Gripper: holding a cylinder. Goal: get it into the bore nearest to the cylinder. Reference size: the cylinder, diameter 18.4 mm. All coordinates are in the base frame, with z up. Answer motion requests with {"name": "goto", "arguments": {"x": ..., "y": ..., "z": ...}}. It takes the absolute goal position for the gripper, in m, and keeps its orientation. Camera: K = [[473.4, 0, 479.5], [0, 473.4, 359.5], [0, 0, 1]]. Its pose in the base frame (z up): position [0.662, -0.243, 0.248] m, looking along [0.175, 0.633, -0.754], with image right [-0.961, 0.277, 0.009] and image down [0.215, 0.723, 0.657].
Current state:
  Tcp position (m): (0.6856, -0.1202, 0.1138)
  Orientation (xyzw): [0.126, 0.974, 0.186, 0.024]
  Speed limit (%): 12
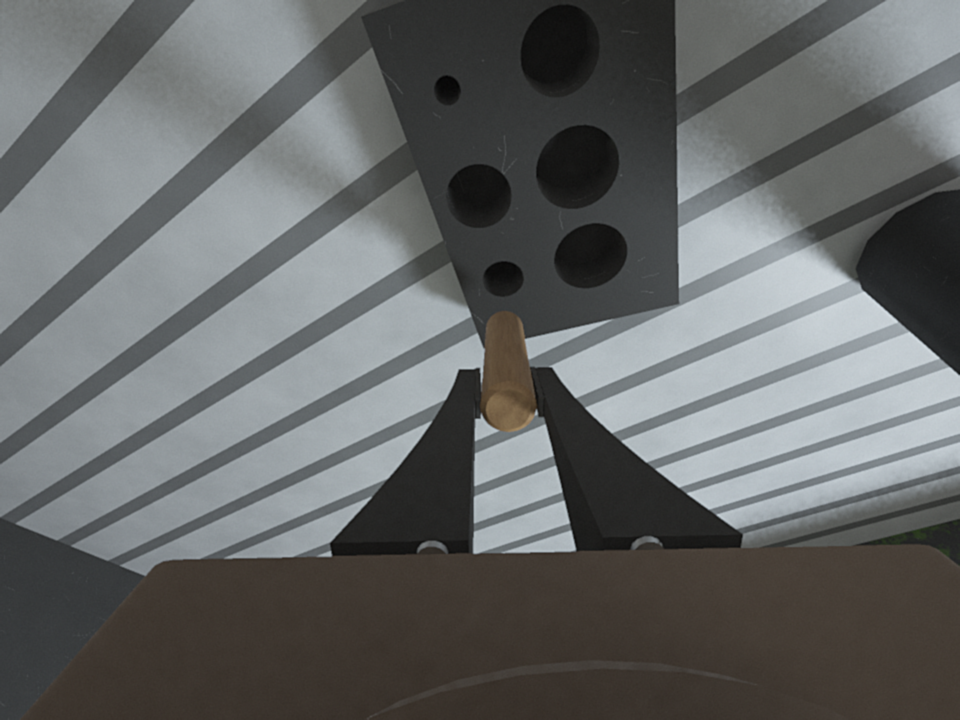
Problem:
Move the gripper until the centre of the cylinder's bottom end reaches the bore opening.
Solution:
{"name": "goto", "arguments": {"x": 0.6816, "y": -0.1345, "z": 0.0920}}
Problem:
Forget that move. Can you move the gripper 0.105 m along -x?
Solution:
{"name": "goto", "arguments": {"x": 0.5806, "y": -0.1202, "z": 0.1138}}
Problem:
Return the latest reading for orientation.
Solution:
[0.126, 0.974, 0.186, 0.024]
